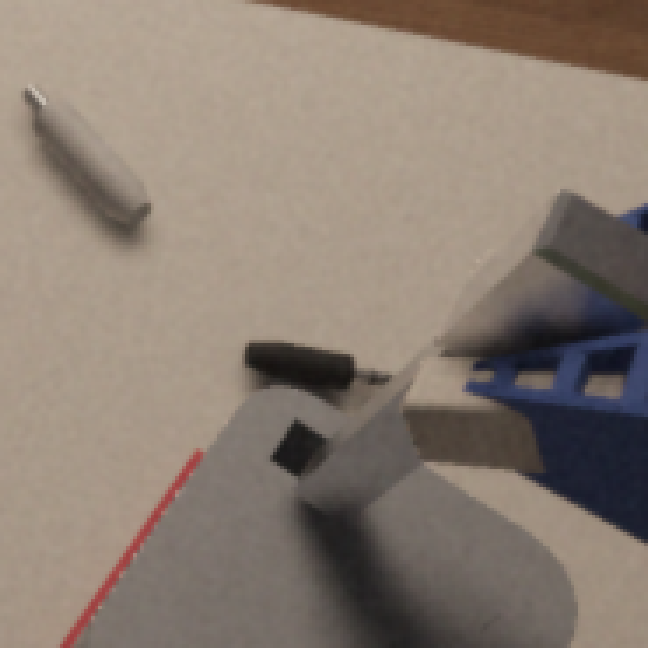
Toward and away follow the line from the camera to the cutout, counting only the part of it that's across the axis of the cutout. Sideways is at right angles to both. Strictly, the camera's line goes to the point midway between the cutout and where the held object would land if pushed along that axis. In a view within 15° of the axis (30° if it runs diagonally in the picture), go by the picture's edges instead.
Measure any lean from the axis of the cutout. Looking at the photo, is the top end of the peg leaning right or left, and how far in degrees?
Right, 2°

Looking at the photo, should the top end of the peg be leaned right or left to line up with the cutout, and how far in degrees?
Left, 2°

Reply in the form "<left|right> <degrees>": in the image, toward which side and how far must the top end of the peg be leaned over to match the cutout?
left 2

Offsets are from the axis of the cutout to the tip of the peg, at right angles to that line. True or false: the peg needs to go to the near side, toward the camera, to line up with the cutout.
False

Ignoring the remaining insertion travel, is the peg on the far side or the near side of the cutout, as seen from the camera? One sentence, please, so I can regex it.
It is on the near side.

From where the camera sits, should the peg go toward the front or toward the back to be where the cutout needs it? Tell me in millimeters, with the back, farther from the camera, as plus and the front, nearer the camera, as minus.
+4 mm

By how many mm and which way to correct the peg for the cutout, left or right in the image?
5 mm left

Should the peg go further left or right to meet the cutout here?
left
